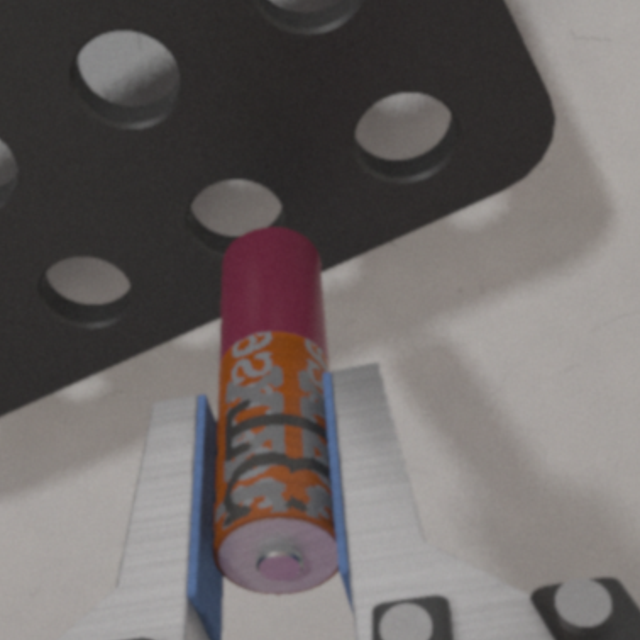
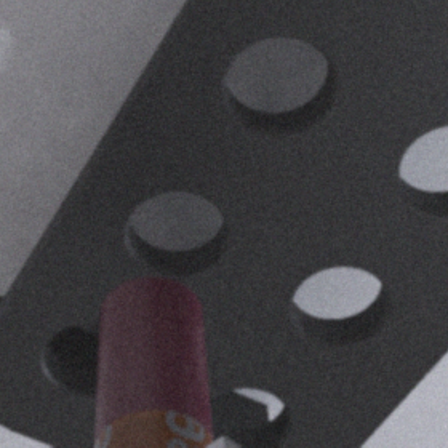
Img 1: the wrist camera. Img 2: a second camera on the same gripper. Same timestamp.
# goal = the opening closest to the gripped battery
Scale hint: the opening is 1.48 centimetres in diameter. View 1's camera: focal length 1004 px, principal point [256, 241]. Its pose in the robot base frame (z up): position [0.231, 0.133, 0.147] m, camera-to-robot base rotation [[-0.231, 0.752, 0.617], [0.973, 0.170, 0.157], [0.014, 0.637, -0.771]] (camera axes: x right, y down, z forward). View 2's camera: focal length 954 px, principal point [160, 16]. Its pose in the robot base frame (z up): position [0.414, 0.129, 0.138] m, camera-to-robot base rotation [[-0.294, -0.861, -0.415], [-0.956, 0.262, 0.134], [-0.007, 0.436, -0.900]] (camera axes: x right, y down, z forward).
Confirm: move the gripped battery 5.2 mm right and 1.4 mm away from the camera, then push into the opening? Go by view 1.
Not yet. That move goes the wrong way. Swing the gripped battery's rear end 3 deg away from the camera, pivoting on its tip. Move the gripped battery 5.2 mm left and 1.4 mm away from the camera. Then guide it straight in.
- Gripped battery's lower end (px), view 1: [271, 264]
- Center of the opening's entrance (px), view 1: [236, 220]
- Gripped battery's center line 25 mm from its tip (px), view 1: [274, 388]
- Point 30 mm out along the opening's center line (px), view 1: [236, 360]
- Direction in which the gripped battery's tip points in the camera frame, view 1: [0.00, -0.60, 0.80]
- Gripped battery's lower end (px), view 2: [151, 313]
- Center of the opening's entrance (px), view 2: [177, 234]
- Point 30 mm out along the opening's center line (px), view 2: [179, 393]
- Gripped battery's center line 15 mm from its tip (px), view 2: [153, 400]
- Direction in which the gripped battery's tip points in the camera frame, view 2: [-0.02, -0.47, 0.88]
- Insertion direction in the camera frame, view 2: [0.01, -0.44, 0.90]
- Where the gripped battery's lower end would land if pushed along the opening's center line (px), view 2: [152, 255]
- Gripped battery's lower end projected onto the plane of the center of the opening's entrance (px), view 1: [269, 213]
